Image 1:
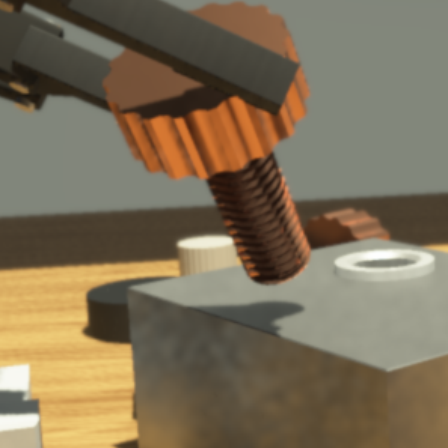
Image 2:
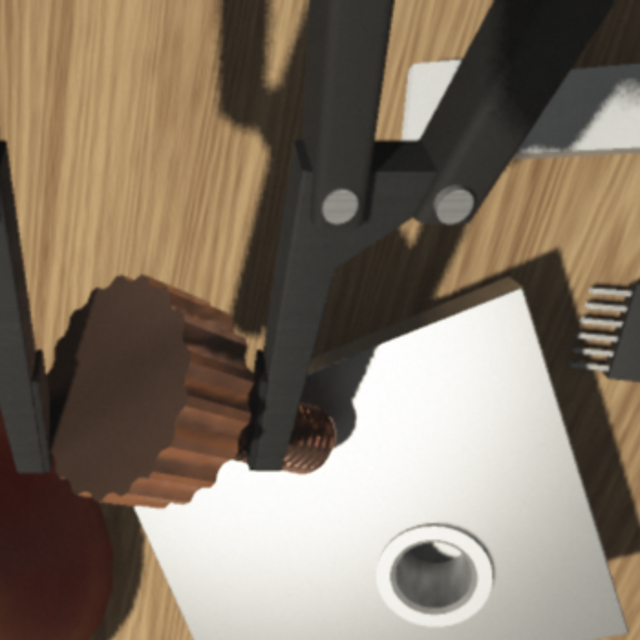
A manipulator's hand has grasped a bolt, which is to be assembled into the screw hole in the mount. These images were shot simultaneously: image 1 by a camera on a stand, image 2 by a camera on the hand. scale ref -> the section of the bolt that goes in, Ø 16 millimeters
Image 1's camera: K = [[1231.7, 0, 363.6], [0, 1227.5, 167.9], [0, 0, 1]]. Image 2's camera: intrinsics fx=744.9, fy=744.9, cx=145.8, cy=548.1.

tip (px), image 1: (278, 261)
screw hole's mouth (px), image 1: (384, 260)
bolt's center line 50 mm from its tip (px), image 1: (208, 90)
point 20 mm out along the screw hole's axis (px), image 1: (381, 183)
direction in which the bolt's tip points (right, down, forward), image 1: [0.24, 0.74, 0.63]
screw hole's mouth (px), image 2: (432, 577)
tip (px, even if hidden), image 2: (306, 441)
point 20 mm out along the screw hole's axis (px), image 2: (430, 614)
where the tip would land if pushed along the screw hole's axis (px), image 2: (313, 432)
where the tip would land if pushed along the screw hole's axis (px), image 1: (280, 299)

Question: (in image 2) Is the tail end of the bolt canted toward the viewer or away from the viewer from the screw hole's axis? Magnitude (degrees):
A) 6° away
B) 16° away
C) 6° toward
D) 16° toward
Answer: D

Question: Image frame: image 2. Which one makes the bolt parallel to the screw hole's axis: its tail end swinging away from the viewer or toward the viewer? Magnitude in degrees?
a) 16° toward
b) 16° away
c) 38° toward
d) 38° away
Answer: b

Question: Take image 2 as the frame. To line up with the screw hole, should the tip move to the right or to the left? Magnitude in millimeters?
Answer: right, 35.4 mm

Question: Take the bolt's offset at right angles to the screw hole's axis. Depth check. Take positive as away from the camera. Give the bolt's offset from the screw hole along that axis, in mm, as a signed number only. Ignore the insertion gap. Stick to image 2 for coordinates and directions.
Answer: -27.3

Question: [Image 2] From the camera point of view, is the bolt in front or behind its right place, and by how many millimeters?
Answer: In front, 27.3 mm

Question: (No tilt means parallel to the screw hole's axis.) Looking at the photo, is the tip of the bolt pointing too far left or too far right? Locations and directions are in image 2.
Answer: It's pointing too far right.

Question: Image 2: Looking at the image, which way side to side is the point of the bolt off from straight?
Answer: Right

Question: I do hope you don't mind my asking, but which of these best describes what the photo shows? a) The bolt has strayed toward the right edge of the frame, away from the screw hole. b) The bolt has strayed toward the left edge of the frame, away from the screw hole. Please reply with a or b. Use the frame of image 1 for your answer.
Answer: b

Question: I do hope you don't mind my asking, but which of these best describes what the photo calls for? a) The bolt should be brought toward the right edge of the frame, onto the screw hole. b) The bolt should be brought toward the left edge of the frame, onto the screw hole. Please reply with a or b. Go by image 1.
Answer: a
